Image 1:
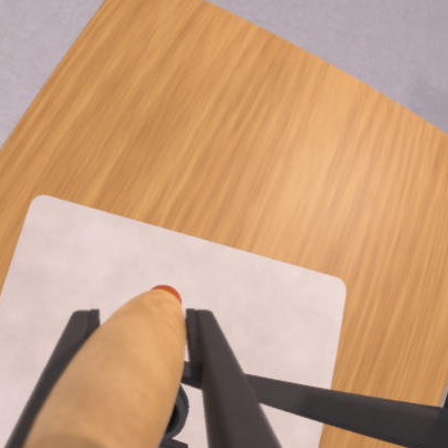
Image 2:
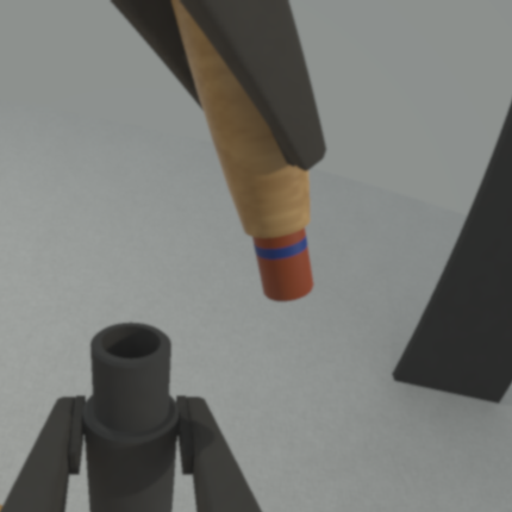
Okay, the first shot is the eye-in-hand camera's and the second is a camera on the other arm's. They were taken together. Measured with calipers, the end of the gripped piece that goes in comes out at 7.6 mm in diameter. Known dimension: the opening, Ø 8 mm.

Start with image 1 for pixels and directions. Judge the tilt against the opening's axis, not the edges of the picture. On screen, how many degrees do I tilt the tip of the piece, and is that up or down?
13°, down
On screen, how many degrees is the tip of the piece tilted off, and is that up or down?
13°, up
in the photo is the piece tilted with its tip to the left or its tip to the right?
right
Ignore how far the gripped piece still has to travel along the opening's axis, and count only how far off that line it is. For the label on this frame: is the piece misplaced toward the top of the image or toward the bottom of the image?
Top
